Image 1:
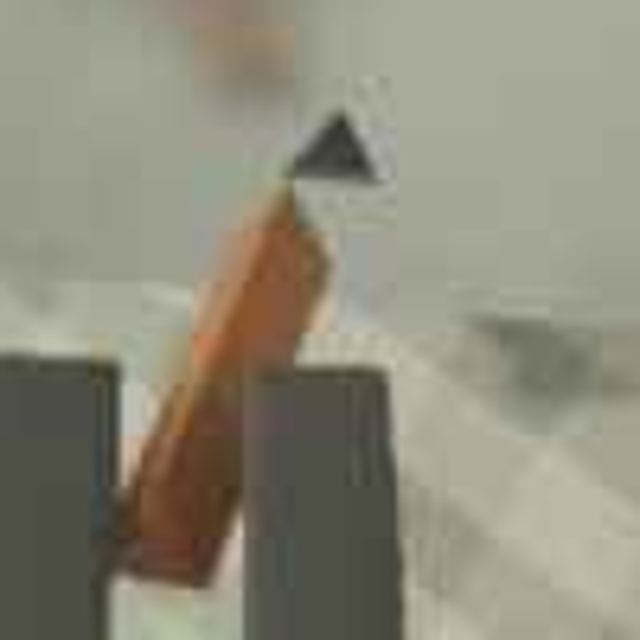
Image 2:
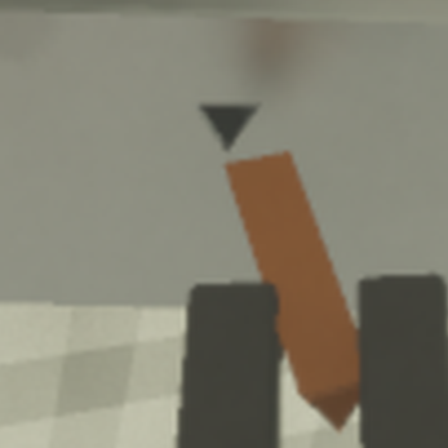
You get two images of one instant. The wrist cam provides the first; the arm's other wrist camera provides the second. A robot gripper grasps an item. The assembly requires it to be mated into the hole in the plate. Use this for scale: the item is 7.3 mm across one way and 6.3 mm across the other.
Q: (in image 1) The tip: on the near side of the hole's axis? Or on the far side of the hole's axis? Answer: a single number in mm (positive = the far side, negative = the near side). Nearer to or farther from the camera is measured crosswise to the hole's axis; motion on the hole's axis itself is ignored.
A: -0.6

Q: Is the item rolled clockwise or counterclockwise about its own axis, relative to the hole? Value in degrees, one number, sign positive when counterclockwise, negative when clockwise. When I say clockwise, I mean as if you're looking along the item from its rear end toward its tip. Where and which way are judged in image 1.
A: 5

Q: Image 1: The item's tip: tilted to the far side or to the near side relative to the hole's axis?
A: far side

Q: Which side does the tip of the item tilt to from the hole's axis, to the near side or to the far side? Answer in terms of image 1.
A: far side

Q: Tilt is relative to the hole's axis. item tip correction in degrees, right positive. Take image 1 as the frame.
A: -14

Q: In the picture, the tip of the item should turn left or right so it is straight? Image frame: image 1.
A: left

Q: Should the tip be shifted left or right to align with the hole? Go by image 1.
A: right
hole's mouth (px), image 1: [334, 156]
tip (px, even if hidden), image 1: [285, 227]
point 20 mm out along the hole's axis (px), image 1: [346, 326]
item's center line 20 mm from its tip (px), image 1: [216, 392]
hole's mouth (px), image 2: [226, 121]
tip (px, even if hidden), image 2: [257, 170]
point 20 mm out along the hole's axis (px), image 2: [216, 230]
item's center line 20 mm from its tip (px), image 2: [298, 290]
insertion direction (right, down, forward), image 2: [0.01, -0.67, 0.74]
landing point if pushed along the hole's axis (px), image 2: [260, 121]
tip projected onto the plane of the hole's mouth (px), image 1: [282, 152]

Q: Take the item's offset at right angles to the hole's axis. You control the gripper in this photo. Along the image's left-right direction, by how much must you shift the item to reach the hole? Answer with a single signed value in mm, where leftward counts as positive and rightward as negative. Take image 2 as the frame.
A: +3.8 mm

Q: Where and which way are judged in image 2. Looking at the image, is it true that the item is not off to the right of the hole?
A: No
